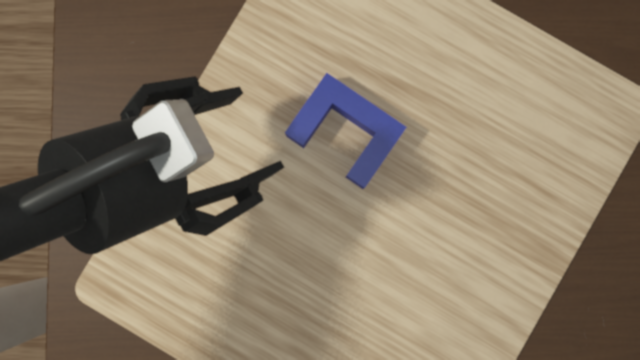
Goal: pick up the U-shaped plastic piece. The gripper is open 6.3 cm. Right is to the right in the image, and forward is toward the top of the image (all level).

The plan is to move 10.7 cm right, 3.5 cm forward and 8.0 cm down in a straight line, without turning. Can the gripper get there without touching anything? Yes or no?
No
